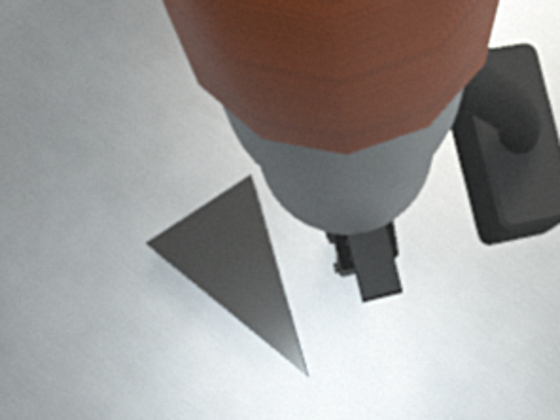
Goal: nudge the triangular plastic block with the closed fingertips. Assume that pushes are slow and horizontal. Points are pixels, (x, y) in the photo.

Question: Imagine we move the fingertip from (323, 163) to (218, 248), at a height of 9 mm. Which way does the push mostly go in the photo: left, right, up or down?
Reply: left

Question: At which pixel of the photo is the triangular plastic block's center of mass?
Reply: (237, 268)

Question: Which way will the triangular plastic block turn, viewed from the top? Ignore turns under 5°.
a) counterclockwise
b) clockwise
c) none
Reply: a
